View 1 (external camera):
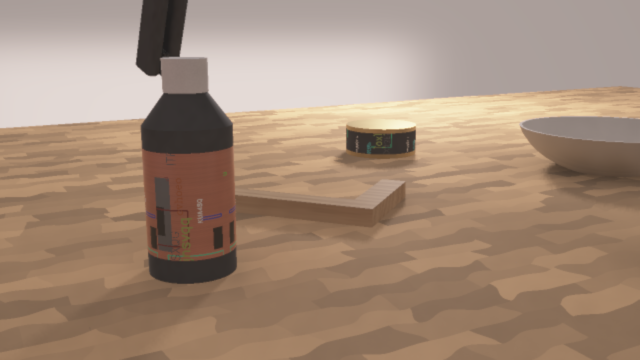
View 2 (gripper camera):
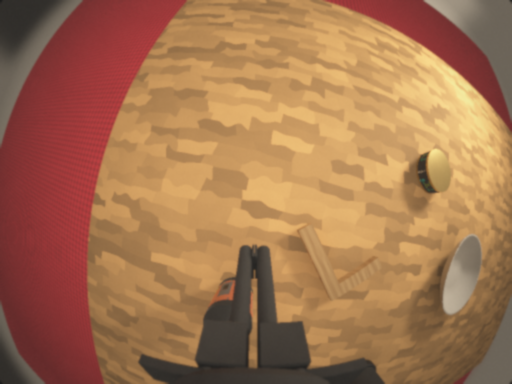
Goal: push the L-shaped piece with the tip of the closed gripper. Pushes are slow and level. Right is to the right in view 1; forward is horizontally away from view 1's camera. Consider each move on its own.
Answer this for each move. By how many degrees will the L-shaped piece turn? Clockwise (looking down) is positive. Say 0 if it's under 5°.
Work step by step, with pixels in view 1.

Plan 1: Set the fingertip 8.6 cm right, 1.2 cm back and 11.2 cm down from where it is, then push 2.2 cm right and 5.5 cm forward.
Center of mass: (331, 203)
Path: (274, 220) to (304, 201)
Looking along the push, its line passes 2.1 cm left of the center of mass.
Pushing on the left turns it clockwise.
Answer: 19

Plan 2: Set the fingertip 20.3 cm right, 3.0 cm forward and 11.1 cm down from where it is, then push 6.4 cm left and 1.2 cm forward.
Center of mass: (331, 203)
Path: (420, 204) to (342, 201)
Looking along the push, its line passes 0.1 cm left of the center of mass.
That leaves almost no lever to turn it.
Answer: 0

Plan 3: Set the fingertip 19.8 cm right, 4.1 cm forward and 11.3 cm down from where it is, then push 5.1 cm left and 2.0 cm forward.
Center of mass: (331, 203)
Path: (412, 203) to (349, 197)
Looking along the push, its line passes 2.1 cm right of the center of mass.
Pushing on the right turns it counterclockwise.
Answer: -15

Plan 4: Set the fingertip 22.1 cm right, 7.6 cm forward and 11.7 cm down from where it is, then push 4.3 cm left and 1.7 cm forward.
Center of mass: (331, 203)
Path: (433, 197) to (382, 192)
Looking along the push, its line passes 6.2 cm right of the center of mass.
Pushing on the right turns it counterclockwise.
Answer: -18

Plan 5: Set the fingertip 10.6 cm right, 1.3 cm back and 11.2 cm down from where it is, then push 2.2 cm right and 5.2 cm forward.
Center of mass: (331, 203)
Path: (300, 220) to (328, 203)
The line of the push goes through the center of mass.
That leaves almost no lever to turn it.
Answer: 0
